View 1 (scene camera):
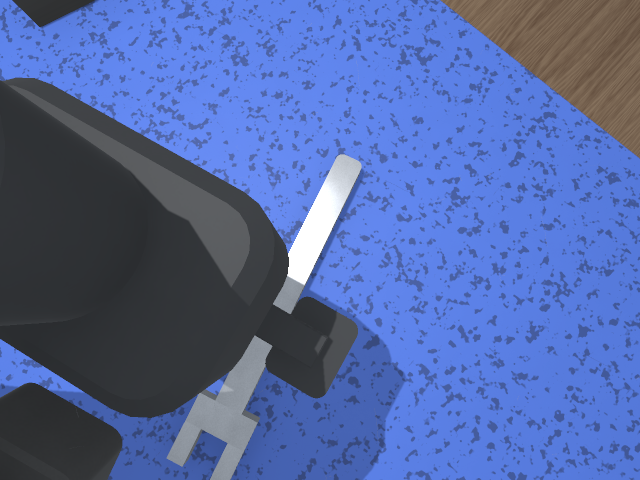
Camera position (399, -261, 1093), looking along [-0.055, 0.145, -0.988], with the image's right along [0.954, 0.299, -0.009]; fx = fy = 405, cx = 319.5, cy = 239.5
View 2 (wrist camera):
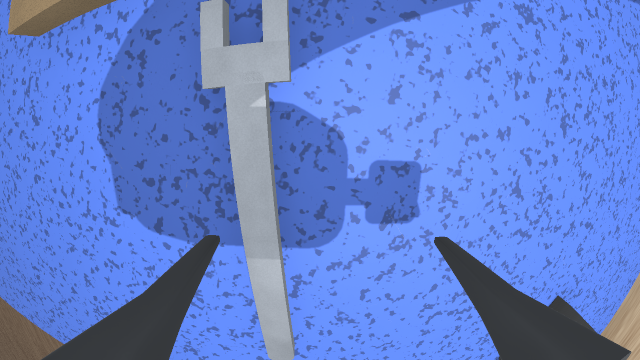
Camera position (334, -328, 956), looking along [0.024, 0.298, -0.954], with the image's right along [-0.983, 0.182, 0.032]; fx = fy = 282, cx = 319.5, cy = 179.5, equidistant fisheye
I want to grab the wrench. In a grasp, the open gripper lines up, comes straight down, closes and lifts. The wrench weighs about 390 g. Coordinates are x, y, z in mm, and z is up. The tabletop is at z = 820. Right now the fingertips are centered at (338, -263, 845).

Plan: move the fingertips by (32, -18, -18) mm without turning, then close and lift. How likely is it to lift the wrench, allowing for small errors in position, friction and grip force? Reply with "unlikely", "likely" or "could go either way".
likely

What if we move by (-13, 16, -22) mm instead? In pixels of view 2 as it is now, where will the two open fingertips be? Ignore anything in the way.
(261, 240) and (439, 239)

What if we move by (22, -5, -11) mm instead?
(185, 224) and (385, 229)

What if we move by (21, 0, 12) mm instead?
(173, 256) and (400, 262)
